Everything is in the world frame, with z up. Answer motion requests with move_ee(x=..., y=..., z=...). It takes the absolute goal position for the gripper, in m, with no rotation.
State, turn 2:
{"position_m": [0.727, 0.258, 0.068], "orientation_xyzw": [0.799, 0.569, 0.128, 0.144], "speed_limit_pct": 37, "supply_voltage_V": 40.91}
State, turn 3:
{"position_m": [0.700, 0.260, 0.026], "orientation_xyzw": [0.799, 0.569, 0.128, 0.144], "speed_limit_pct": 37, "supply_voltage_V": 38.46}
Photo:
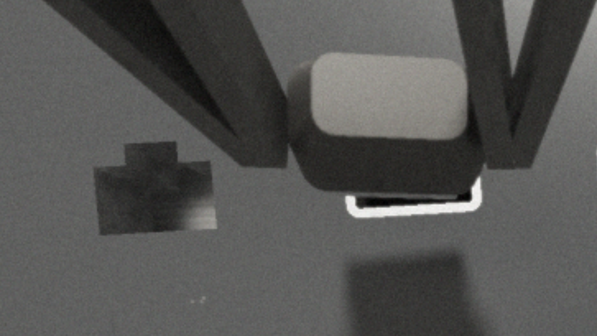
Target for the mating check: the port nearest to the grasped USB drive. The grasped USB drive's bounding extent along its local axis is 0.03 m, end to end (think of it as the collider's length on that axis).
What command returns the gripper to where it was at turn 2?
move_ee(x=0.727, y=0.258, z=0.068)
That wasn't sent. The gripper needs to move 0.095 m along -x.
move_ee(x=0.605, y=0.260, z=0.026)
